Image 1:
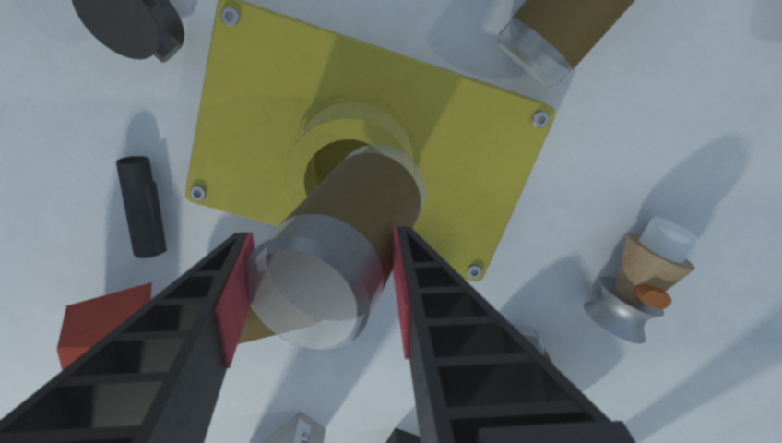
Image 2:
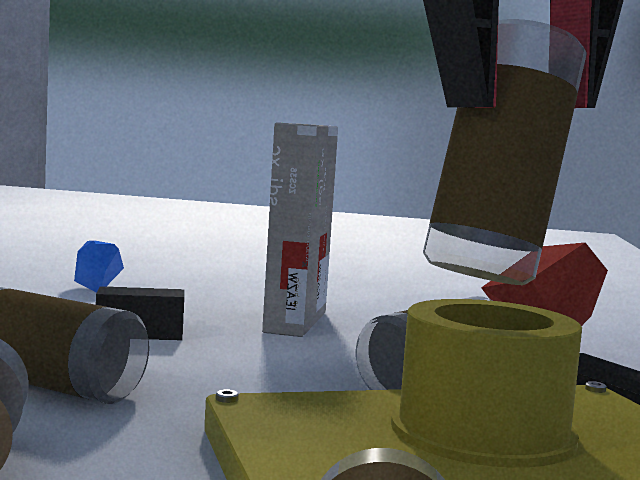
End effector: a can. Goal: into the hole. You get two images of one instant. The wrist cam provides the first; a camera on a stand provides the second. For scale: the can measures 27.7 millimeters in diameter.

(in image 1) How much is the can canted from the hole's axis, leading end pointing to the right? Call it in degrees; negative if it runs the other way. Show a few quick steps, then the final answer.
Leading end at (382, 186)
50 mm back along its center line: (320, 274)
If it were straight, that would be at (380, 263)
The difference has a component of 58.6 px to the left
At about 4.64 px/mm, that's 58.6 / 4.64 = 12.6 mm
Its back end leans asin(12.6 / 50) = 15° that way, so its leading end points to the right
So: 15

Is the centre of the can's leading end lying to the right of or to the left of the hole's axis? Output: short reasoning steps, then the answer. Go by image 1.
Leading end at (382, 186), hole at (349, 184)
Gap along the axis ≈ 12.1 mm
Pushed straight in, it lands at (382, 174)
Its miss has a component of 31.4 px to the right
Scale that way ≈ 3.06 px/mm
Offset = 31.4 / 3.06 = 10.3 mm
So: Right

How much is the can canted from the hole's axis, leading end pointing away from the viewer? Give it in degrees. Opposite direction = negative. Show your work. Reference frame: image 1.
Leading end at (382, 186)
50 mm back along its center line: (320, 274)
If it were straight, that would be at (380, 263)
The difference has a component of 21.6 px away from the viewer
At about 4.09 px/mm, that's 21.6 / 4.09 = 5.3 mm
Its back end leans asin(5.3 / 50) = 6° that way, so its leading end points toward the viewer
So: -6

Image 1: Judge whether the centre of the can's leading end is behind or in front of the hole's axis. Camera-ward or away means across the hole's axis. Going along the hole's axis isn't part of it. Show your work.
Image 1: leading end at (382, 186), hole at (349, 184)
Image 2: leading end at (476, 273), hole at (493, 316)
Let g be the gap along the axis, d the offset away from image 1's camera, and s the offset to the right in image 1
s ≈ 10.2 mm
In image 1 it looks -1.3 mm out along the axis: 0.33 g + 0.94 d - 0.09 s = -1.3
In image 2 it looks 9.9 mm out along the axis: 0.98 g + 0.15 d - 0.12 s = 9.9
Solving: g = 12.1 mm, d = -4.6 mm
So: In front

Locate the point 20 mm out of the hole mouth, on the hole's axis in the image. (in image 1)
(345, 206)

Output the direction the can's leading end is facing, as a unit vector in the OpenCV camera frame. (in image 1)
[0.26, -0.44, 0.86]

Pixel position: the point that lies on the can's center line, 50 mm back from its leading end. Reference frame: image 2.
(522, 77)

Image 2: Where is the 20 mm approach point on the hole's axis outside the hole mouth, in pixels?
(500, 238)

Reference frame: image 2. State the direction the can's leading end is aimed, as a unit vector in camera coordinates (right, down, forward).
[-0.24, 0.97, -0.08]

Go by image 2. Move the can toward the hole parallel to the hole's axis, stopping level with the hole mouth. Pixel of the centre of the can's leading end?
(471, 322)
